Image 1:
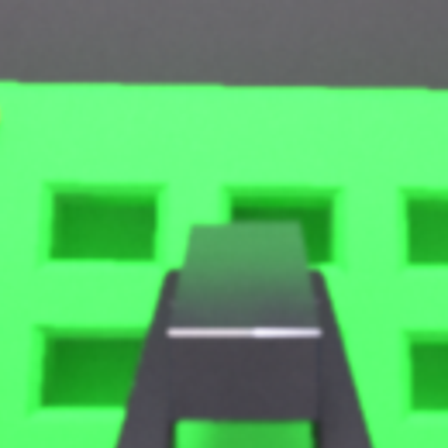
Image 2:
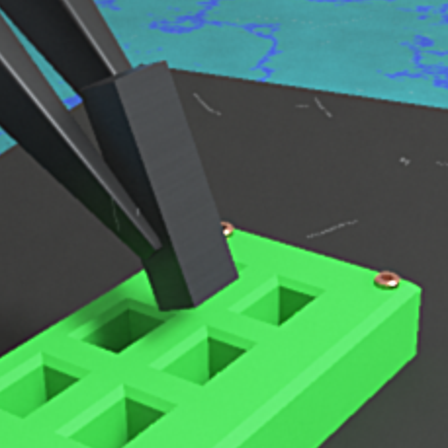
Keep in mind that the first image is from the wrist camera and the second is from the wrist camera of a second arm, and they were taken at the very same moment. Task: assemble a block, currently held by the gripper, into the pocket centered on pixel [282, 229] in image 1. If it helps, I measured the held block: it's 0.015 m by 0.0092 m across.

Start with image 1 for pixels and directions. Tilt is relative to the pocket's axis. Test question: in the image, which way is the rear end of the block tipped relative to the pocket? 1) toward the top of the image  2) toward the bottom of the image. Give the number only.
2
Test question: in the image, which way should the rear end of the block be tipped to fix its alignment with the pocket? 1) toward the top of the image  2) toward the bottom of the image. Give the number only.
1
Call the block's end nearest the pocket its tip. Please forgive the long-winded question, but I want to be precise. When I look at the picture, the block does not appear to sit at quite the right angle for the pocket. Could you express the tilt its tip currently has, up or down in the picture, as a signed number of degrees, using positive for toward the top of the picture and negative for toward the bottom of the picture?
+21°
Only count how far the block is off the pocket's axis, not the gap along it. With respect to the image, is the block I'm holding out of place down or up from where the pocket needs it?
down
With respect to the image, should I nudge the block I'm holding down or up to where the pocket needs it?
up
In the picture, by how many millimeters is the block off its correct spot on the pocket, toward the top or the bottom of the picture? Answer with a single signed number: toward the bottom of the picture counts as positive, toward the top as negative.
+4.6 mm
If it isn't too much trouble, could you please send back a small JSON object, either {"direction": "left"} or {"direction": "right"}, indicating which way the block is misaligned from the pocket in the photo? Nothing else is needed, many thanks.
{"direction": "left"}
